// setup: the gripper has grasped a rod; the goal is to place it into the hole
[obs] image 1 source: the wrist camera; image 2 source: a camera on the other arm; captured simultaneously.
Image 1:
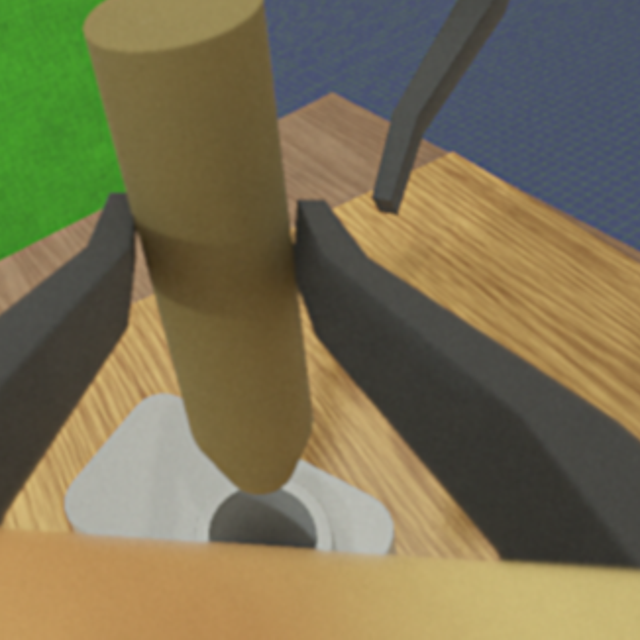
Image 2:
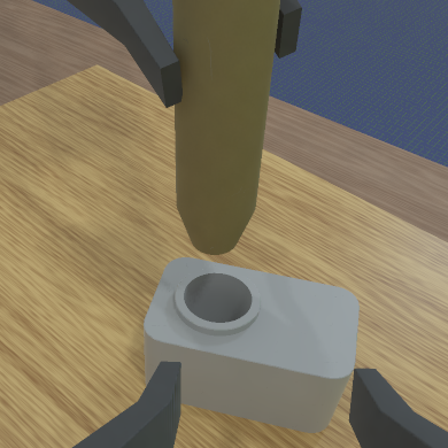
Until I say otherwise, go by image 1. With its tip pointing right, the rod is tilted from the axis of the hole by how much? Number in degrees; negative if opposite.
-2.5
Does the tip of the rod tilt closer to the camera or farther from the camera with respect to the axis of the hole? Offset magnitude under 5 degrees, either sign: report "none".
none
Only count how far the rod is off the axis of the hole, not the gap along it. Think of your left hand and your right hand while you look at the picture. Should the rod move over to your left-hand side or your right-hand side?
It should move over to the left-hand side.
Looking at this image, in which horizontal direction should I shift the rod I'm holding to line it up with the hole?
To the left.
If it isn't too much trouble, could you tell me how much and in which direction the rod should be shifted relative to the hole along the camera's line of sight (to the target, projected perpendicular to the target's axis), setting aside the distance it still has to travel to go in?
1.0 mm away from the camera
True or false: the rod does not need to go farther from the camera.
False
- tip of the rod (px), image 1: (258,461)
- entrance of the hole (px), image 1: (261,535)
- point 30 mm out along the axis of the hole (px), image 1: (244,477)
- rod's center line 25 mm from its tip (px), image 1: (247,402)
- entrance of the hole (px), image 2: (217,296)
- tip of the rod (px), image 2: (214,239)
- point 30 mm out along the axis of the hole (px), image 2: (223,249)
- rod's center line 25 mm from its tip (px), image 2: (216,190)
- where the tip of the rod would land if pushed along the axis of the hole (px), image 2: (208,299)
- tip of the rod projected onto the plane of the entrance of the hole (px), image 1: (278,534)
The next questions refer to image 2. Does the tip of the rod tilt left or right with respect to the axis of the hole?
right
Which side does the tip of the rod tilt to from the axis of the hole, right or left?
right
